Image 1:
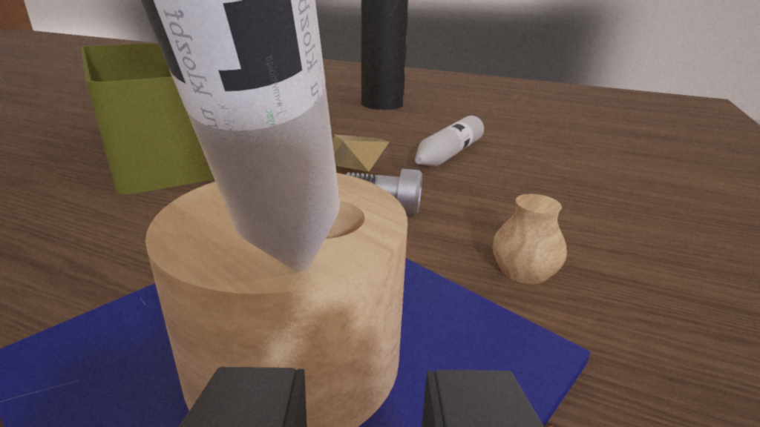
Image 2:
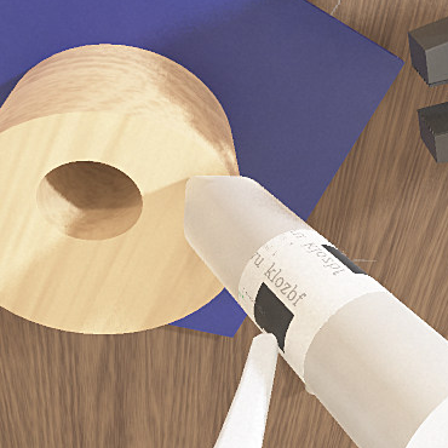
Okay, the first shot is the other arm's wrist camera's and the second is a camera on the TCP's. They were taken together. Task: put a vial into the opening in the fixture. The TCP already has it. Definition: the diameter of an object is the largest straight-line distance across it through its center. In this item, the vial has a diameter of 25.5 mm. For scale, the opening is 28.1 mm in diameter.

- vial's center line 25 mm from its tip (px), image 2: (231, 220)
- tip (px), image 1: (300, 262)
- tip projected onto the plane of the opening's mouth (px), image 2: (195, 181)
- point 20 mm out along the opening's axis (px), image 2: (82, 241)
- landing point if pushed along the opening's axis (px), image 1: (301, 268)

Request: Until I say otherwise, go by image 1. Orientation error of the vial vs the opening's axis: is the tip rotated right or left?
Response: right

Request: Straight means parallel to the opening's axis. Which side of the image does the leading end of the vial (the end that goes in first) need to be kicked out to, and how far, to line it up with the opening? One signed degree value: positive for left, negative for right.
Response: 6°

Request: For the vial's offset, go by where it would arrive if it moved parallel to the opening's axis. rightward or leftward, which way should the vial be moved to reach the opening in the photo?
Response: rightward

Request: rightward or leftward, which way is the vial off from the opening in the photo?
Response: leftward
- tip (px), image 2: (196, 185)
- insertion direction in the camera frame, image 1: [-0.03, 0.89, 0.46]
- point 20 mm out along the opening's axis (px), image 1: (321, 162)

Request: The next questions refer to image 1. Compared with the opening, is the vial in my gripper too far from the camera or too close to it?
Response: It's too close to the camera.

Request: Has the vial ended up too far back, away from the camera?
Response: No
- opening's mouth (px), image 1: (323, 217)

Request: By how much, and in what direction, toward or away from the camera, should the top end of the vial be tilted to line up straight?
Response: 20° away from the camera

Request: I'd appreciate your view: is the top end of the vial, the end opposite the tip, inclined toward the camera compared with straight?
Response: Yes
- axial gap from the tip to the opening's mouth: 2.2 mm
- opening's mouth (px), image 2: (91, 202)
